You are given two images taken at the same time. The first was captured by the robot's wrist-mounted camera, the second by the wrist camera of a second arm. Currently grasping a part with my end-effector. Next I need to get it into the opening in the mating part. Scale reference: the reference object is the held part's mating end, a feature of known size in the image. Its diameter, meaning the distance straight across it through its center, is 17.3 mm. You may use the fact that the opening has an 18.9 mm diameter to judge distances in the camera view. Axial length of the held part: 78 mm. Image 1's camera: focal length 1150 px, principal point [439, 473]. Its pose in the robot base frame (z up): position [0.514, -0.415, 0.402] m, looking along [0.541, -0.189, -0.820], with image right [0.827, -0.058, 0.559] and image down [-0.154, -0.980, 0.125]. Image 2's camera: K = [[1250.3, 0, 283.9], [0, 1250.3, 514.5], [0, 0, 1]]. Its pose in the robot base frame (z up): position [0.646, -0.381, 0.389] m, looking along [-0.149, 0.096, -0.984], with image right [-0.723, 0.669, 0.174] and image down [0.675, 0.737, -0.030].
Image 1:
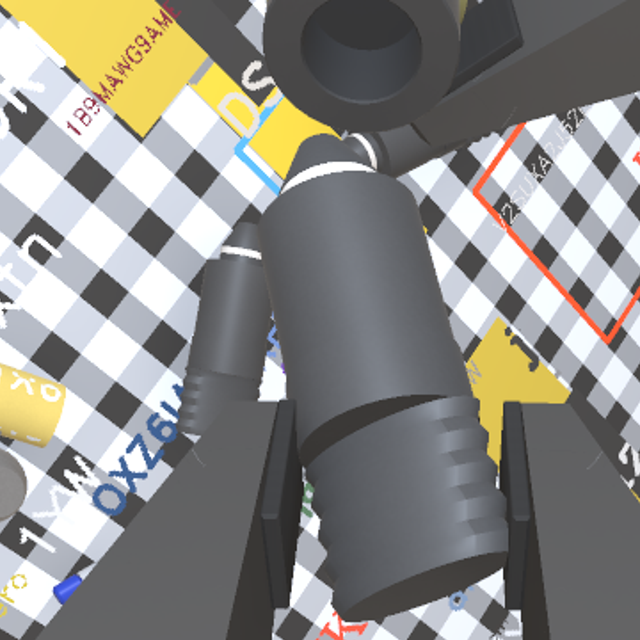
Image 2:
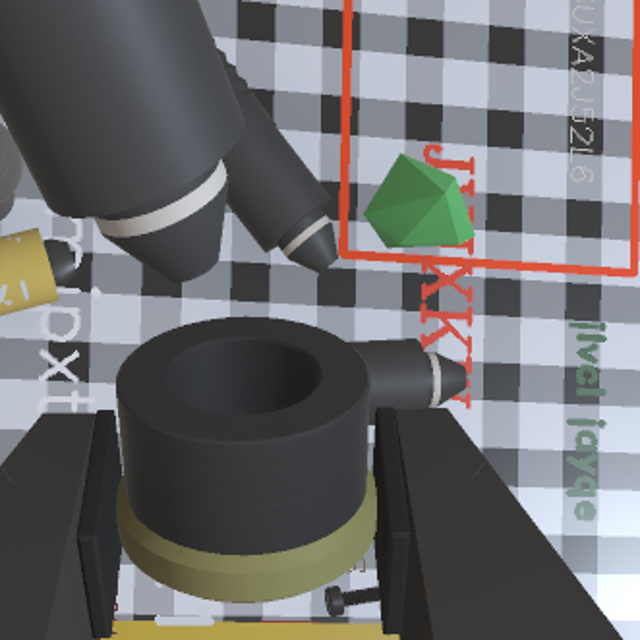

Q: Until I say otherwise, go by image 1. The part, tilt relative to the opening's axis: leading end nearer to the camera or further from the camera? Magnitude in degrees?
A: Nearer, 12°
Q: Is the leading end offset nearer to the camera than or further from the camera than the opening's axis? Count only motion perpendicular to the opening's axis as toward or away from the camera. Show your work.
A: Image 1: leading end at [320, 149], opening at [361, 50]
Image 2: leading end at [191, 265], opening at [243, 373]
Let g be the gap along the axis, d the offset away from image 1's camera, and s the offset to the right in image 1
s ≈ -5.3 mm
In image 1 it looks 15.9 mm out along the axis: 0.53 g + 0.85 d + 0.02 s = 15.9
In image 2 it looks 14.0 mm out along the axis: 0.87 g + 0.34 d - 0.36 s = 14.0
Solving: g = 8.6 mm, d = 13.4 mm
Final answer: Further
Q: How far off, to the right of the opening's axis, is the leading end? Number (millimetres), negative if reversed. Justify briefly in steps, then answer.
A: Leading end at [320, 149], opening at [361, 50]
Gap along the axis ≈ 8.7 mm
Pushed straight in, it lands at [323, 117]
Its miss has a component of 32.1 px to the left
Scale that way ≈ 6.11 px/mm
Offset = 32.1 / 6.11 = 5.3 mm
Final answer: -5.3
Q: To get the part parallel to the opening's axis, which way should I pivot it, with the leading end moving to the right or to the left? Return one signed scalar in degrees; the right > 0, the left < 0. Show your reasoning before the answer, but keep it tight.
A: Leading end at [320, 149]
50 mm back along its center line: [384, 414]
If it were straight, that would be at [297, 372]
The difference has a component of 91.7 px to the right
At about 7.03 px/mm, that's 91.7 / 7.03 = 13.0 mm
Its back end leans asin(13.0 / 50) = 15° that way, so its leading end points to the left
Final answer: +15
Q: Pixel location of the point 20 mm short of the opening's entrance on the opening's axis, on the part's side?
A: [356, 125]
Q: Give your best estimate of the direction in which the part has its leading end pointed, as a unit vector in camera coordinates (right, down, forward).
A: [-0.23, -0.89, 0.39]
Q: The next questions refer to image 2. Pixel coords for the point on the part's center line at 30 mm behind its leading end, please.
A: [92, 44]
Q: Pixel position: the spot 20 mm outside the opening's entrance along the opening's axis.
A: [238, 221]
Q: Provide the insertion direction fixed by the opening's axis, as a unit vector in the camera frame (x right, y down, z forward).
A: [0.01, 0.81, 0.59]
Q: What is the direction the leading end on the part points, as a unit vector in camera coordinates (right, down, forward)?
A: [0.33, 0.72, 0.60]
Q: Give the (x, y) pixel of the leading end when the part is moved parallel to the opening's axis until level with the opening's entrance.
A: [195, 326]
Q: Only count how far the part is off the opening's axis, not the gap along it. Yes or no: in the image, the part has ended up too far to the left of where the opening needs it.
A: Yes
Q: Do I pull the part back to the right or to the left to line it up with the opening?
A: right
